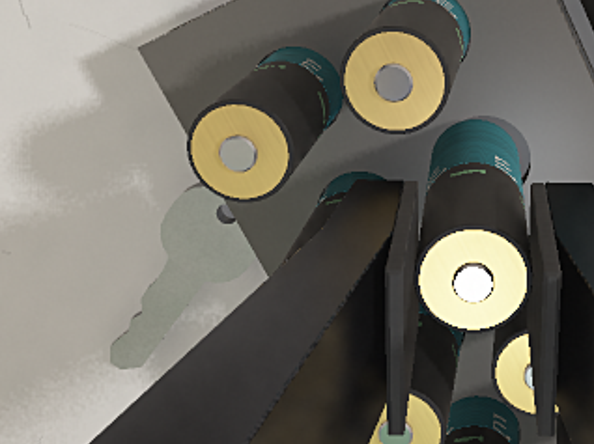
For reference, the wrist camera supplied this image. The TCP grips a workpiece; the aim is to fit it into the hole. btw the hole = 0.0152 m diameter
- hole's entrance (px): [485, 160]
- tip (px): [475, 161]
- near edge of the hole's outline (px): [493, 116]
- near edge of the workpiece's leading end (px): [483, 119]
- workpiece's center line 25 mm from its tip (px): [474, 211]
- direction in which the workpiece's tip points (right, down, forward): [-0.03, -0.33, 0.94]
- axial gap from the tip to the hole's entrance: 2.1 mm
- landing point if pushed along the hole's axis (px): [475, 157]
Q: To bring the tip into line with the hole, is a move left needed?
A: no
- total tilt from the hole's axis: 3 degrees
